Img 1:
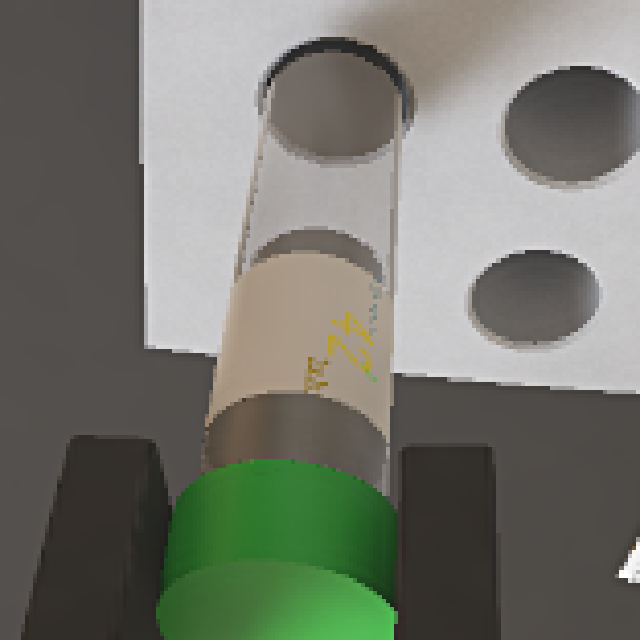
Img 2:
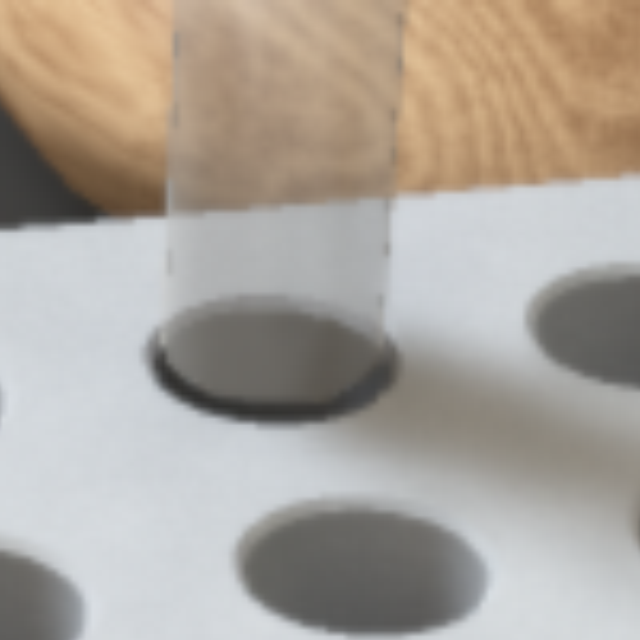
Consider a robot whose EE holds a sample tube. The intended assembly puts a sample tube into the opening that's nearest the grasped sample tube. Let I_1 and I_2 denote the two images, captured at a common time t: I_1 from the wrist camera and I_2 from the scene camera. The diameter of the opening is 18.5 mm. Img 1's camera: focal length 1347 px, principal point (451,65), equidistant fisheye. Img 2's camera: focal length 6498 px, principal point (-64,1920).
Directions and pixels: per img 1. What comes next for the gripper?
It's lined up and straight, so push it straight in.
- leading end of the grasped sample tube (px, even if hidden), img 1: (334,105)
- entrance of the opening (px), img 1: (336,104)
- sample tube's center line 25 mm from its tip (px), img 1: (319,235)
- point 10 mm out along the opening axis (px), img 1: (330,152)
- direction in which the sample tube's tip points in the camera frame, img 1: [0.00, -0.56, 0.83]
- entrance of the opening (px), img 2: (272,358)
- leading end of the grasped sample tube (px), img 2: (271,355)
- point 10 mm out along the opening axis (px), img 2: (278,243)
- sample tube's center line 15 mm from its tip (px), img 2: (280,181)
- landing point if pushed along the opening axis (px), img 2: (270,357)
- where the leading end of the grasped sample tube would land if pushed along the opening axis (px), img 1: (334,104)
